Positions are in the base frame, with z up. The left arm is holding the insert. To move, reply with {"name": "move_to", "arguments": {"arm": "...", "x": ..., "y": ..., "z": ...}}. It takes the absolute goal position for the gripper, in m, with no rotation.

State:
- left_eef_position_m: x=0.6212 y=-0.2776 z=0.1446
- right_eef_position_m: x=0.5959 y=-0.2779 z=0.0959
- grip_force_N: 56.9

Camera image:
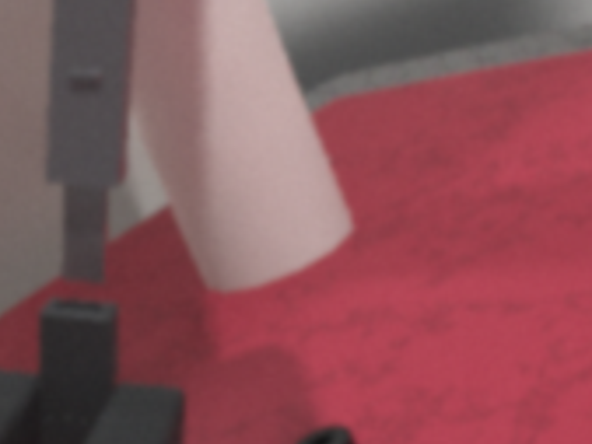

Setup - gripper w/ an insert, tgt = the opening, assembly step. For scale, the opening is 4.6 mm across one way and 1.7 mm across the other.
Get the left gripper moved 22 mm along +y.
{"name": "move_to", "arguments": {"arm": "left", "x": 0.6212, "y": -0.2556, "z": 0.1446}}
